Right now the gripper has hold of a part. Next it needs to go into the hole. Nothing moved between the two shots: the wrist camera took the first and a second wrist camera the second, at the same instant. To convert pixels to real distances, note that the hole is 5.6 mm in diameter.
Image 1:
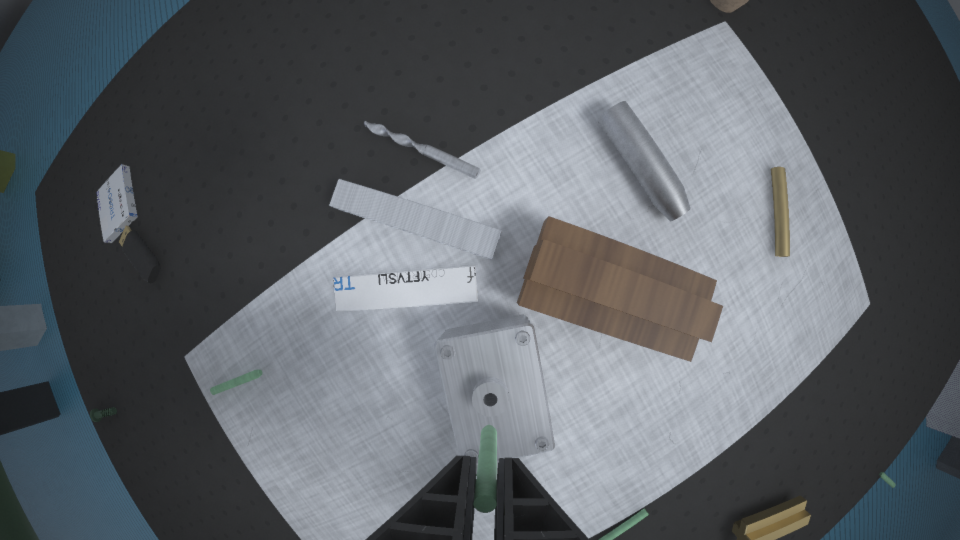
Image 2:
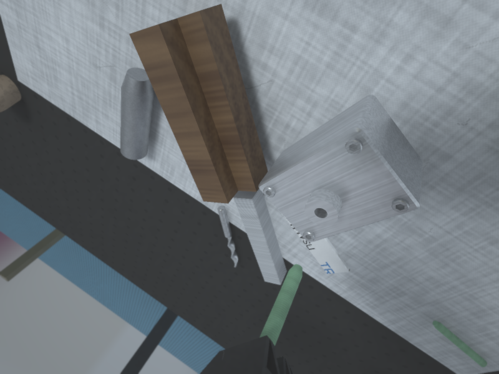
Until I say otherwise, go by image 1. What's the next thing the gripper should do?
It's lined up and straight, so slide it straight in.
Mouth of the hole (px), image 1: [490, 399]
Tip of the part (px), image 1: [489, 429]
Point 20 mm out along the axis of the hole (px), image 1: [489, 417]
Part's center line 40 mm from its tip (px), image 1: [485, 495]
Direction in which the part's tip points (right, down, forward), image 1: [0.04, 0.01, 1.00]
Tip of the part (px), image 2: [298, 267]
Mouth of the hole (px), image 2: [320, 213]
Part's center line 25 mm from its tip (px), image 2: [271, 331]
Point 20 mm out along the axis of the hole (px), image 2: [306, 246]
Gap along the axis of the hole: 30.2 mm
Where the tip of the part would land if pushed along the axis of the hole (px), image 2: [320, 212]
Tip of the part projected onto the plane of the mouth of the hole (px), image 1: [490, 399]
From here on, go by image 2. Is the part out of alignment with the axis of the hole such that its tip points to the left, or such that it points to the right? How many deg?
0°
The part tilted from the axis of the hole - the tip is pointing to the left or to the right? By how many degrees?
0°
